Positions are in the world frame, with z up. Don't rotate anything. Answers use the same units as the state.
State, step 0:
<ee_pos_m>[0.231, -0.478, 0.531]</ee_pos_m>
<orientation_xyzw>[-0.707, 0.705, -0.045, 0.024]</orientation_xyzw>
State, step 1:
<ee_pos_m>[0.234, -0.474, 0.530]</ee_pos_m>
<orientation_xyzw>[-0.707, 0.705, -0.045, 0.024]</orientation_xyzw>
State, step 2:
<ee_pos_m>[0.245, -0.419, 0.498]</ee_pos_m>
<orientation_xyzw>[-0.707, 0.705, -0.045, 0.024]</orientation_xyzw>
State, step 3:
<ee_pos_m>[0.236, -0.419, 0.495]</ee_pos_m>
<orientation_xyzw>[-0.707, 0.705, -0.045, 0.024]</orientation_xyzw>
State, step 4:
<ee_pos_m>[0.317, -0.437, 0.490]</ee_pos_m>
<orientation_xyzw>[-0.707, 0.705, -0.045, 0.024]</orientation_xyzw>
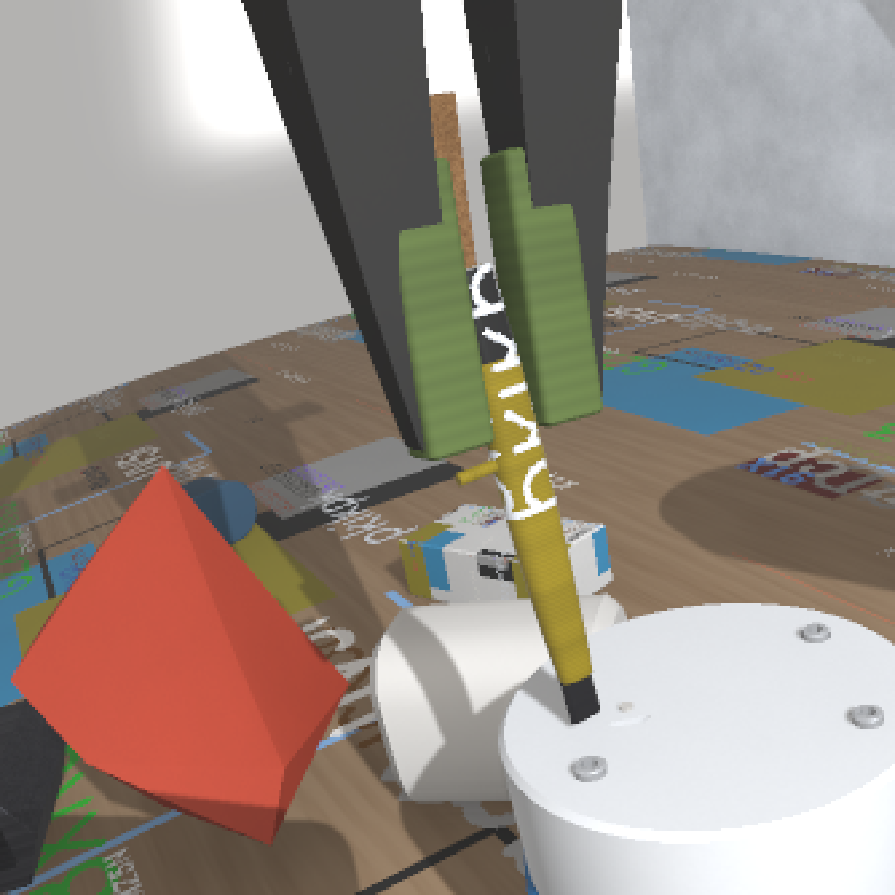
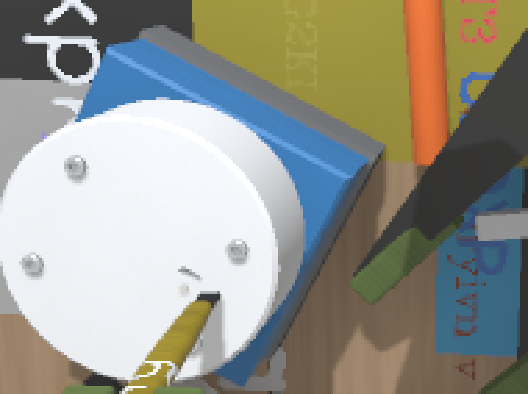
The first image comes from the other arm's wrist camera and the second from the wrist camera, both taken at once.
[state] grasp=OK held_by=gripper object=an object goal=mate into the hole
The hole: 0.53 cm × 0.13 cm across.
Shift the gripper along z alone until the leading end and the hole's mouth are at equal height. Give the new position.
[0.317, -0.437, 0.489]

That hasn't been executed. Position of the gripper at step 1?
[0.234, -0.474, 0.530]

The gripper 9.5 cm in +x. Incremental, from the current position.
[0.095, 0.000, 0.000]
